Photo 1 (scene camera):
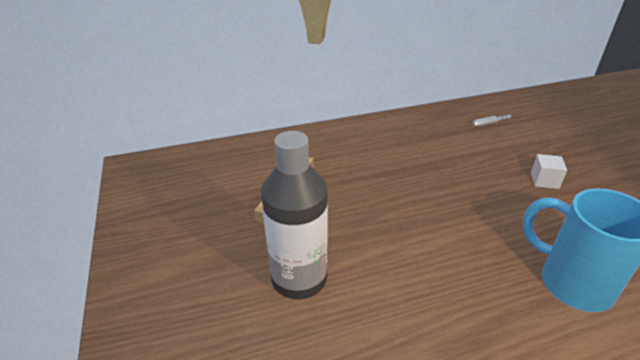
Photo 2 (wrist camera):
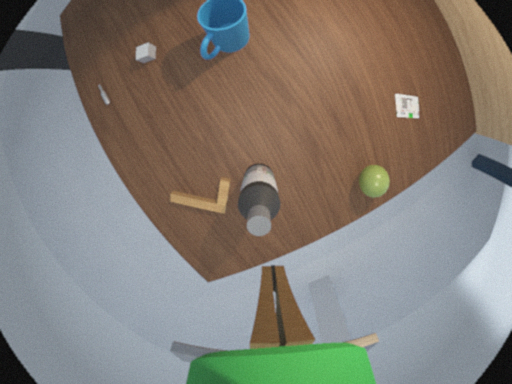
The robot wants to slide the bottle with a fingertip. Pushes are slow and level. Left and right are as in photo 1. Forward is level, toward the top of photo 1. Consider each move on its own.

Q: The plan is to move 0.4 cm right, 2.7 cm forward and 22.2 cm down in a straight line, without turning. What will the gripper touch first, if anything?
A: The bottle

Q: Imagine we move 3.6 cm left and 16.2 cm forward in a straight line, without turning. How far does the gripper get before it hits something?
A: All the way

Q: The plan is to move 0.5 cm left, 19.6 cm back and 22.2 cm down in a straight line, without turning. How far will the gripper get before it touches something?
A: All the way

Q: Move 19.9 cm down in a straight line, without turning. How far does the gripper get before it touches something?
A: About 12.4 cm
